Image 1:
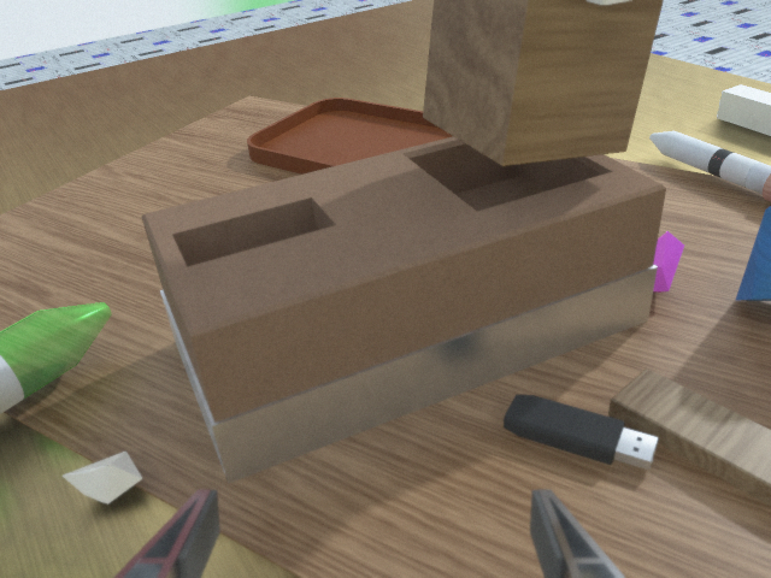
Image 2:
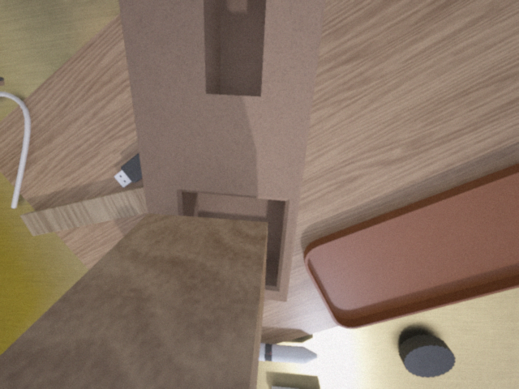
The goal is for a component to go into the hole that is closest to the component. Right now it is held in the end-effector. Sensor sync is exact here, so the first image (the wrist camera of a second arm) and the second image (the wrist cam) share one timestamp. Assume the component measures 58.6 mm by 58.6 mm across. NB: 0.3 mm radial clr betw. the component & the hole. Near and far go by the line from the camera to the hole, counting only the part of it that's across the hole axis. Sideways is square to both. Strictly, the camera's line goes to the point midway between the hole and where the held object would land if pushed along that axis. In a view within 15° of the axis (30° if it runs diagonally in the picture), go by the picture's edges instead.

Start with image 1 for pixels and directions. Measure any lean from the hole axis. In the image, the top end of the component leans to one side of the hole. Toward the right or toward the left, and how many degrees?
Toward the right, 7°

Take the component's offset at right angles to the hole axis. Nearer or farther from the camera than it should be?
nearer

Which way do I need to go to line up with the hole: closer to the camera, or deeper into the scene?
Deeper into the scene.

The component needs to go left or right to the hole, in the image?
Left

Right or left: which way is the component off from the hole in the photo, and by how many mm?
Right, 7.0 mm

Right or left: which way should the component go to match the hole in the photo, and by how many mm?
Left, 7.0 mm

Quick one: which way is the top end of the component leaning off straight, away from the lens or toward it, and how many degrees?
Away from the lens, 5°
